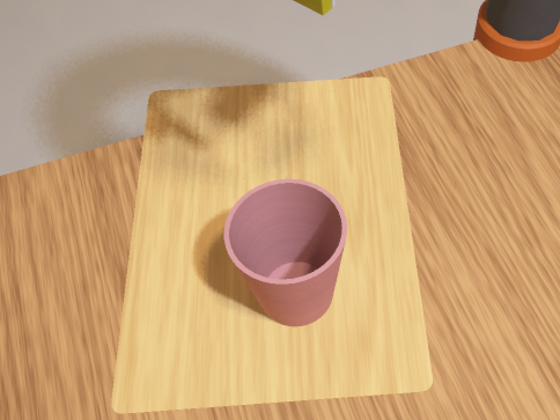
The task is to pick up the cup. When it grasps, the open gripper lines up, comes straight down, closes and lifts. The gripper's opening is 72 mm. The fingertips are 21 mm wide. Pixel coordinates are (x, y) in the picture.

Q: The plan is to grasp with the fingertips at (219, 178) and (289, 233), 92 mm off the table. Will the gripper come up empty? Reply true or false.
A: false
